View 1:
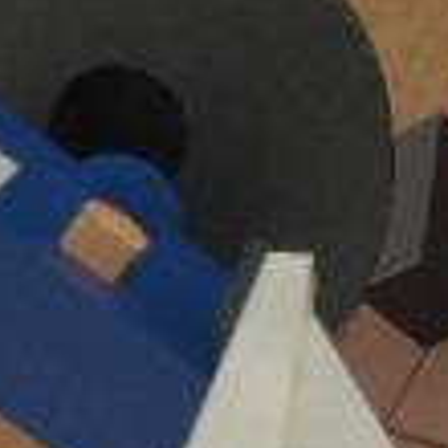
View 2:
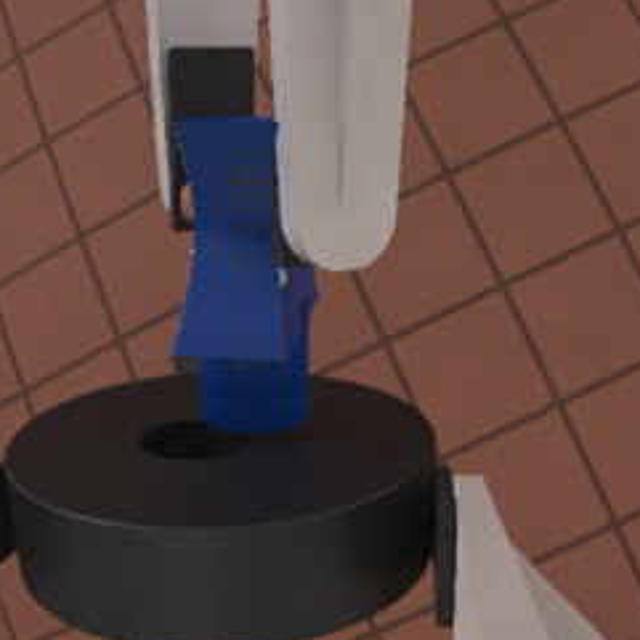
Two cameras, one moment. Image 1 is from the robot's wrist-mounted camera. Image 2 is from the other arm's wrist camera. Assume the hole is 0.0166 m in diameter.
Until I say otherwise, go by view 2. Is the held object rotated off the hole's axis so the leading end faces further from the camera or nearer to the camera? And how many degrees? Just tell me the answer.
1.0° nearer
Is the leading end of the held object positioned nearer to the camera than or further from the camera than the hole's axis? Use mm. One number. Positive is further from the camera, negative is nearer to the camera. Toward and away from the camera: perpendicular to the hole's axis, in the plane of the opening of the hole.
3.8
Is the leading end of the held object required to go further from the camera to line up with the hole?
No
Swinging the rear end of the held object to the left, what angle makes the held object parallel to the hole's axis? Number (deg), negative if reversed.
2.4
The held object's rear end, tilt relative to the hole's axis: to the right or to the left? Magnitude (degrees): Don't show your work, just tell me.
2.4° right
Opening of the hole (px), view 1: [117, 137]
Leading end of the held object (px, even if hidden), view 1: [116, 220]
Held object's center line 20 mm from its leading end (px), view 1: [83, 270]
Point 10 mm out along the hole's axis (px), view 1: [101, 152]
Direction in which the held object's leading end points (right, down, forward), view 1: [0.01, -0.19, 0.98]
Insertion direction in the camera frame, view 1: [0.00, -0.14, 0.99]
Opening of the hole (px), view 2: [196, 437]
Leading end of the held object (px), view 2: [254, 416]
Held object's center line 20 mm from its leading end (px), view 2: [255, 284]
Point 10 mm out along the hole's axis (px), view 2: [192, 372]
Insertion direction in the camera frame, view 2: [-0.01, 0.95, 0.32]
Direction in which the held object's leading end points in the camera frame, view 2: [-0.05, 0.95, 0.30]
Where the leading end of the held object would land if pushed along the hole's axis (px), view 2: [254, 425]
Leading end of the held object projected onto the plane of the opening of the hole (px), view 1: [118, 217]
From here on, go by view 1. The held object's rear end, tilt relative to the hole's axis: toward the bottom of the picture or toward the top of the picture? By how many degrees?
2.6° down
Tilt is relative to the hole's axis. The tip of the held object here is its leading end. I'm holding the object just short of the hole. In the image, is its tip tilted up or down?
Up
